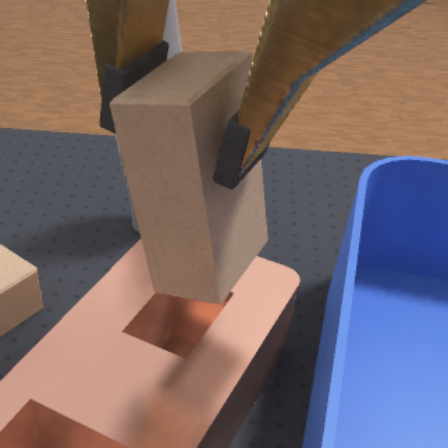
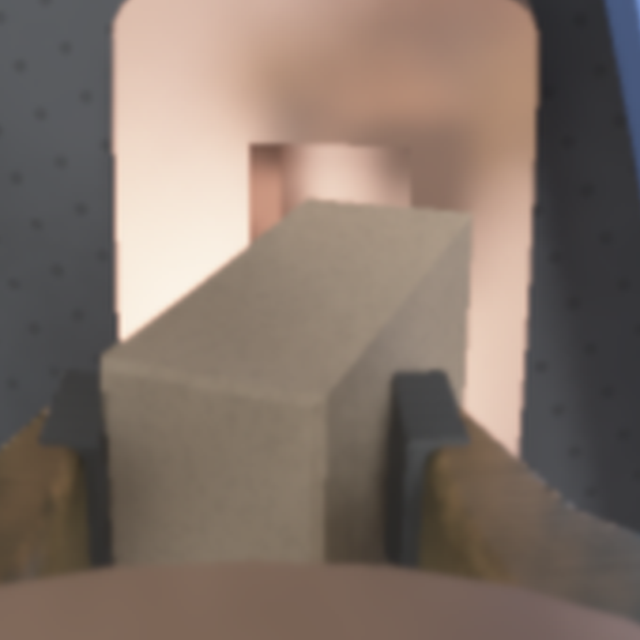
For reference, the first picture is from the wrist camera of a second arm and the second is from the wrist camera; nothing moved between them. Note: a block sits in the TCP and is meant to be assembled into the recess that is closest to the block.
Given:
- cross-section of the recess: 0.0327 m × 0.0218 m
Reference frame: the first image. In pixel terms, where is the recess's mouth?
(180, 311)

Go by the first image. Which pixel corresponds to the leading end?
(212, 267)

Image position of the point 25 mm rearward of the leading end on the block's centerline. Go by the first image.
(200, 185)

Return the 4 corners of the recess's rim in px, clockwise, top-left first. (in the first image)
(174, 270), (234, 292), (186, 359), (121, 331)

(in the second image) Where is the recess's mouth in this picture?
(328, 260)

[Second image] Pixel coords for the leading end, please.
(388, 324)

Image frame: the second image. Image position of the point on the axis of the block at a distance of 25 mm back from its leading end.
(317, 411)

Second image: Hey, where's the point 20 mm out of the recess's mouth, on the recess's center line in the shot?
(309, 313)

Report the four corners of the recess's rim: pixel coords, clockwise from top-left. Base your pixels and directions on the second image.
(248, 142), (411, 147), (404, 371), (249, 363)

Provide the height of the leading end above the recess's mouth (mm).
21.7

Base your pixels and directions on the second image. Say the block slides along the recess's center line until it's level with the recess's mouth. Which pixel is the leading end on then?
(399, 265)

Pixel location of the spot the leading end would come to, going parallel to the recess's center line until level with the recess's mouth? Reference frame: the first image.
(207, 323)

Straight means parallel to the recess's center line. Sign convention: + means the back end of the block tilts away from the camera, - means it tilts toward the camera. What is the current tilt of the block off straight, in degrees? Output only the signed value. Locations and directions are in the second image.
+3.1

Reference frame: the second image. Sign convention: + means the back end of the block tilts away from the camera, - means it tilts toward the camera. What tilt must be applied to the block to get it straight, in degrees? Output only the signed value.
-3.1

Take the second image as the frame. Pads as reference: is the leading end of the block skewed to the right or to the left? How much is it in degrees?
22.3° right

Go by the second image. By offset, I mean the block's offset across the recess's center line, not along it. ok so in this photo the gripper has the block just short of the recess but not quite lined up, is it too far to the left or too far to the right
too far to the right

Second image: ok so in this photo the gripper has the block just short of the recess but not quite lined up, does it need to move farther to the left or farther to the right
farther to the left

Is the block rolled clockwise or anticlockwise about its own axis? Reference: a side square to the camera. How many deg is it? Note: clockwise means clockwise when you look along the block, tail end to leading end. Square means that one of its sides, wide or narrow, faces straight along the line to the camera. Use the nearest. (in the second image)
33.7° anticlockwise

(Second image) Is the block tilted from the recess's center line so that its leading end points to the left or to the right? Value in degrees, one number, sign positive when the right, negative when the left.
12.3

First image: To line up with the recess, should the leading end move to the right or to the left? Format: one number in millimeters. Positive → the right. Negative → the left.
-8.7

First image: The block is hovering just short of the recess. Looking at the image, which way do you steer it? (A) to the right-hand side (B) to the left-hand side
B

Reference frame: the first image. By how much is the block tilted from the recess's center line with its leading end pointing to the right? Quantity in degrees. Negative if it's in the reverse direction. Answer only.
11.6

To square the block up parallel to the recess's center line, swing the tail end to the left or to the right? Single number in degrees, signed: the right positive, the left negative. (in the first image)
11.6
